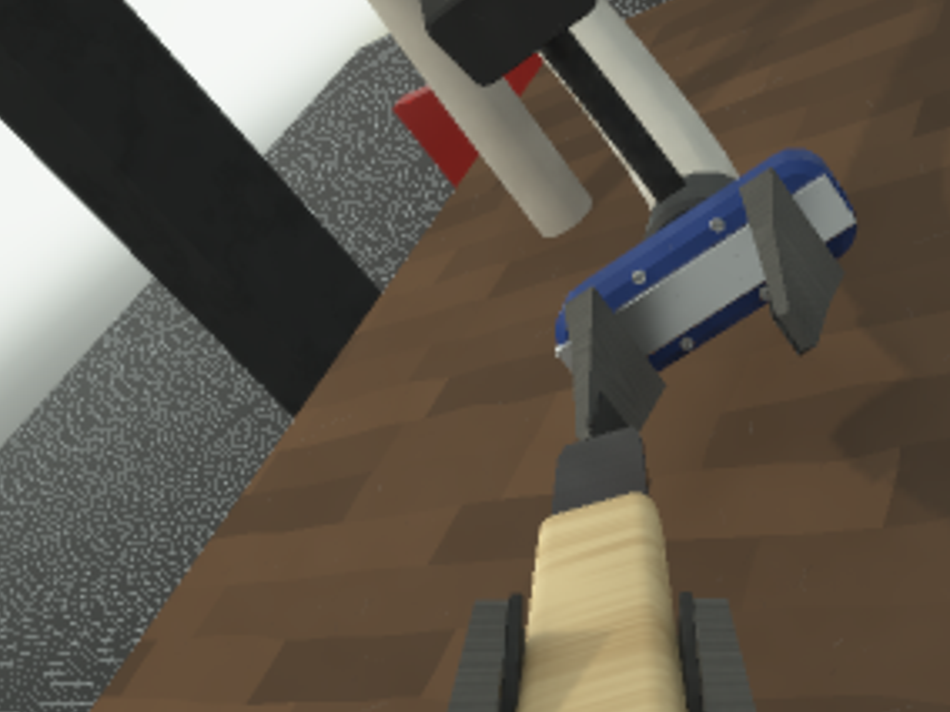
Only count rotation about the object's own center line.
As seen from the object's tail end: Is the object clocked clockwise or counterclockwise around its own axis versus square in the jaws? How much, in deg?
Counterclockwise, 16°

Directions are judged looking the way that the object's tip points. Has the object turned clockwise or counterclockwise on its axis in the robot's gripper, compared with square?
Counterclockwise

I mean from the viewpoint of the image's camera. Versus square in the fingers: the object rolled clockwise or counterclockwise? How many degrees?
Counterclockwise, 16°

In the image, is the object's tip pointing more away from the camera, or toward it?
Away
